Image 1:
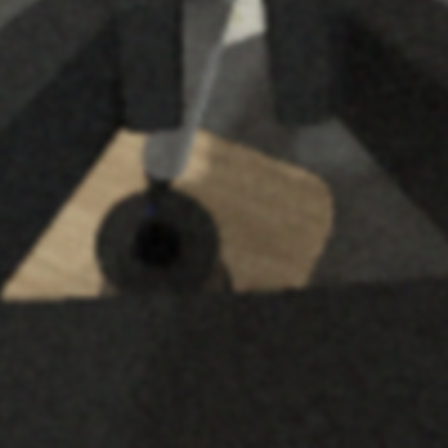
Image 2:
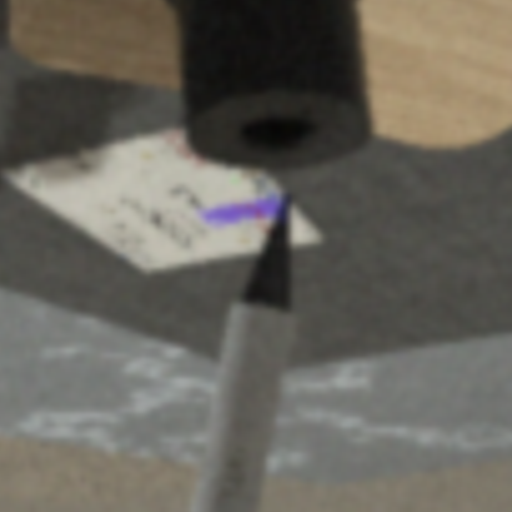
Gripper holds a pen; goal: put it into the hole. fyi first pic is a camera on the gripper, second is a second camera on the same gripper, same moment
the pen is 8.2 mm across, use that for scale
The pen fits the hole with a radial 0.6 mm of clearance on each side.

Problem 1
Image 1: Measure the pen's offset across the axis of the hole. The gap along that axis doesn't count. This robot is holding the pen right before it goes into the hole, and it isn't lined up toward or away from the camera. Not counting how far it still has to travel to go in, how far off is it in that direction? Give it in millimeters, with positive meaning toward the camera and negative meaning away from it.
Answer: -2.1 mm

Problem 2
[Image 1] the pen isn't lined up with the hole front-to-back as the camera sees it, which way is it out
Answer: back, away from the camera

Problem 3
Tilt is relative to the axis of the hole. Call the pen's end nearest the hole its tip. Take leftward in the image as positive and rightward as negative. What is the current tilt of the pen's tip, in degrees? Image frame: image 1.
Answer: 14.7°

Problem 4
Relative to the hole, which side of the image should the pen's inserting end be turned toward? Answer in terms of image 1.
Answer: Right

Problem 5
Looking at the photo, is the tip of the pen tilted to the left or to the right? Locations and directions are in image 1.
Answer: To the left.

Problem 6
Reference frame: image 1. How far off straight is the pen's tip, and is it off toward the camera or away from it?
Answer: 4.4°, toward the camera

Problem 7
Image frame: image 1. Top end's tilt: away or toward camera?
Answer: away
